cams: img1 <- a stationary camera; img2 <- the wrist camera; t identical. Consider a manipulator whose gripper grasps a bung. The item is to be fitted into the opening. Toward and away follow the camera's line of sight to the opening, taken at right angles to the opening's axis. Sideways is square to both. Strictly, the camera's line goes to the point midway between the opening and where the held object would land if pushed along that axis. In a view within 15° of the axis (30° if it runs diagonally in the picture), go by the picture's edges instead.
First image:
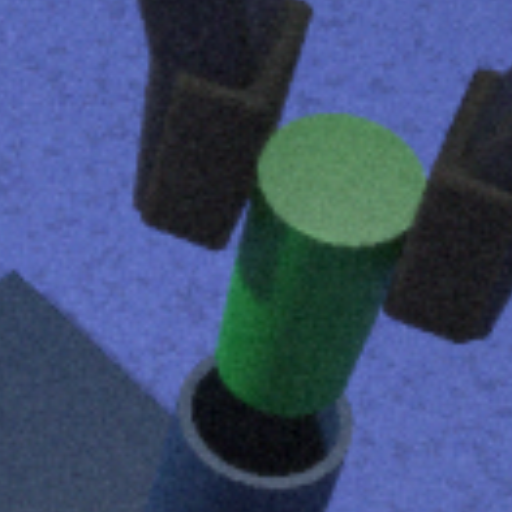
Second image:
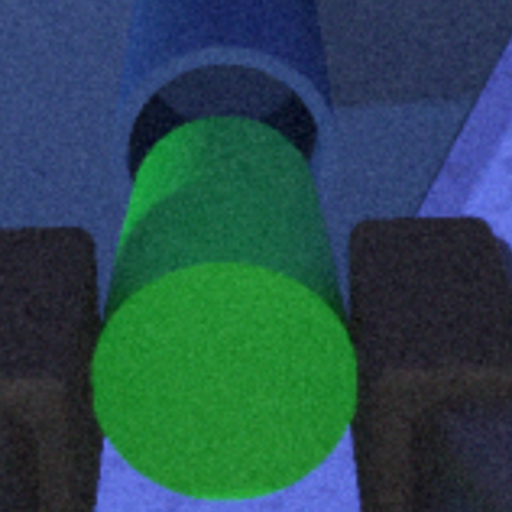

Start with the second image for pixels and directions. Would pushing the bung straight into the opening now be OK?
Yes. It's lined up and straight, so slide it straight in.
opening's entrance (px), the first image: (265, 415)
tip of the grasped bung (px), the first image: (283, 360)
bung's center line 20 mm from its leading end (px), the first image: (321, 243)
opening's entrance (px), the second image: (224, 158)
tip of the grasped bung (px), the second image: (224, 203)
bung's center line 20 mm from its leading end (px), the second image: (224, 313)
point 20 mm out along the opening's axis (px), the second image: (224, 254)
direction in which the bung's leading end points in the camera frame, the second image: [0.02, -0.43, 0.90]
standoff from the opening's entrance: 10.0 mm
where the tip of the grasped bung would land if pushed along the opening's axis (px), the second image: (224, 158)
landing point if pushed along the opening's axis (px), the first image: (265, 415)
